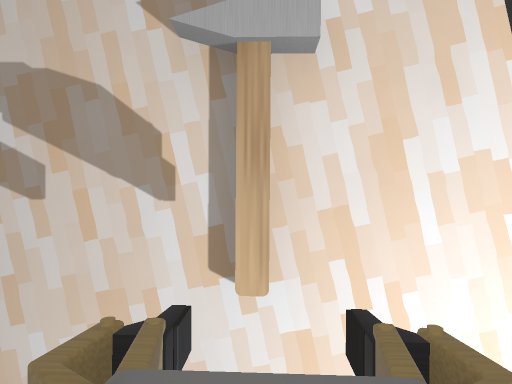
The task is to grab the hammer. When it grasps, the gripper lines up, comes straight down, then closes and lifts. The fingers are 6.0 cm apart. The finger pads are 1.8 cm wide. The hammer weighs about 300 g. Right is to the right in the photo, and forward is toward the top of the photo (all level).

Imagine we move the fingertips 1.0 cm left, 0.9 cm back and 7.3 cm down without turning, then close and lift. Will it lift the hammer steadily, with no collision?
No

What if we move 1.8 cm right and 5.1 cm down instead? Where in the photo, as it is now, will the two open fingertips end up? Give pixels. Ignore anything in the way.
(245, 287) and (355, 290)

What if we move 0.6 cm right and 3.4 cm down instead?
(220, 298) and (341, 300)
